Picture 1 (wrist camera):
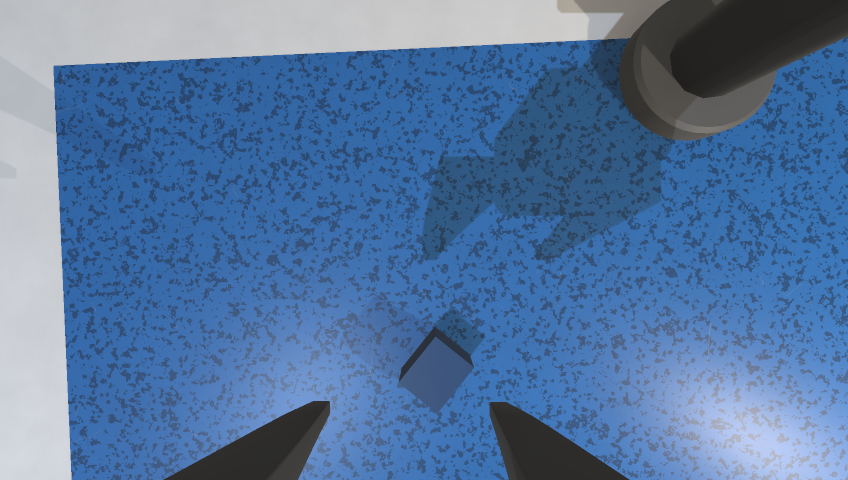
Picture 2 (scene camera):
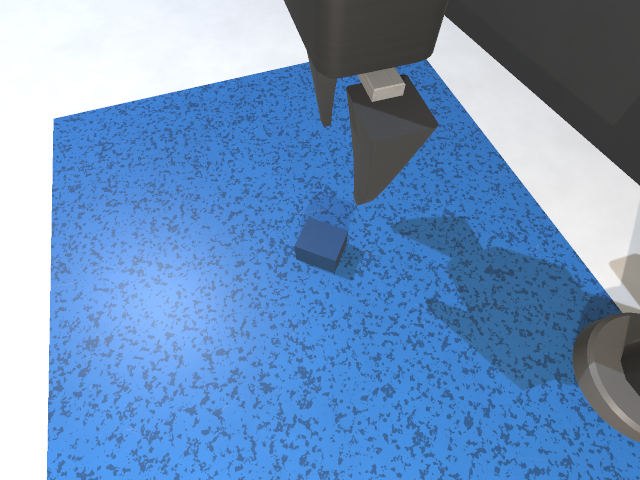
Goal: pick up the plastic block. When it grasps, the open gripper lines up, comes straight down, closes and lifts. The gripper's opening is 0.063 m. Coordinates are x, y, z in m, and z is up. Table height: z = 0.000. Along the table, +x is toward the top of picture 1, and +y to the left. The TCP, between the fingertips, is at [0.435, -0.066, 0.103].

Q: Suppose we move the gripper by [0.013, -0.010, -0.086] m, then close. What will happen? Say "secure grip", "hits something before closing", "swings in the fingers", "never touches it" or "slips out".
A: never touches it

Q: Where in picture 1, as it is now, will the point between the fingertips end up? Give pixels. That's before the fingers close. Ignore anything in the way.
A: [432, 323]

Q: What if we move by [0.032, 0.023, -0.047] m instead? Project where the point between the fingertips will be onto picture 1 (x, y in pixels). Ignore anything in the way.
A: [370, 304]

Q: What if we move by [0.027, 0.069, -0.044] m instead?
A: [282, 314]

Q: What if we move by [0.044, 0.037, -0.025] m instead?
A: [333, 286]

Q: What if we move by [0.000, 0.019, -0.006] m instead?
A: [365, 401]
